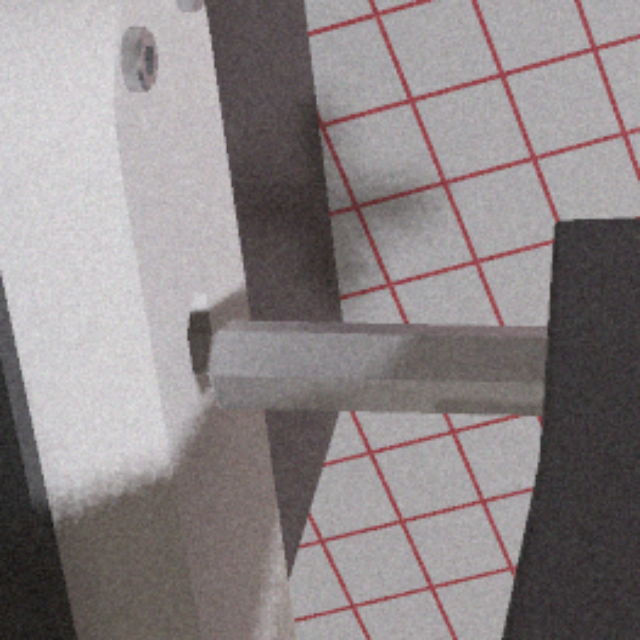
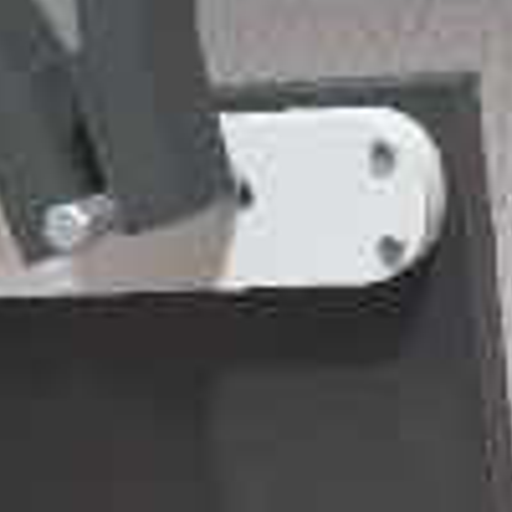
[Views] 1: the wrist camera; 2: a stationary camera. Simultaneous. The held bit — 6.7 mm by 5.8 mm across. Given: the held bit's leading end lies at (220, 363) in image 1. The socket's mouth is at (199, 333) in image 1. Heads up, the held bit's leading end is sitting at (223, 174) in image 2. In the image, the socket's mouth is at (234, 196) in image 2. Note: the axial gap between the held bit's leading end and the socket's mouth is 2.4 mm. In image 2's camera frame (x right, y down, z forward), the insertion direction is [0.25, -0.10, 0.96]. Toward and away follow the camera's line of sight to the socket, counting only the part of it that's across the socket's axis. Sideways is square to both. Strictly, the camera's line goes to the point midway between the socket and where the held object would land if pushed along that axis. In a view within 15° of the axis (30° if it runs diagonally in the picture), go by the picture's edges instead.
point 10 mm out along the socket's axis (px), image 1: (331, 331)
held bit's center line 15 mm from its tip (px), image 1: (421, 368)
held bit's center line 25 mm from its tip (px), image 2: (156, 197)
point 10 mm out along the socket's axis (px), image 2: (209, 209)
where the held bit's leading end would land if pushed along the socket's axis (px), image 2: (229, 171)
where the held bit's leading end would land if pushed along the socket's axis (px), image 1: (188, 364)
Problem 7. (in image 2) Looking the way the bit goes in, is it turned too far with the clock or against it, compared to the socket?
Against it
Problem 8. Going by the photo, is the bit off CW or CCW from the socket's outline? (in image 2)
It's off 12° CCW.
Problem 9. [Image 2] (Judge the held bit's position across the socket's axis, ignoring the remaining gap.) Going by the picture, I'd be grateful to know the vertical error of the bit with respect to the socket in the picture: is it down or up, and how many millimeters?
Up, 4 mm
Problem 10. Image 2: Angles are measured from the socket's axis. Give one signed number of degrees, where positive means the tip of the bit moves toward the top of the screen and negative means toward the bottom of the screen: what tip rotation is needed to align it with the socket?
3
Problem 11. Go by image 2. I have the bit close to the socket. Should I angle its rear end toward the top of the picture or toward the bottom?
Bottom
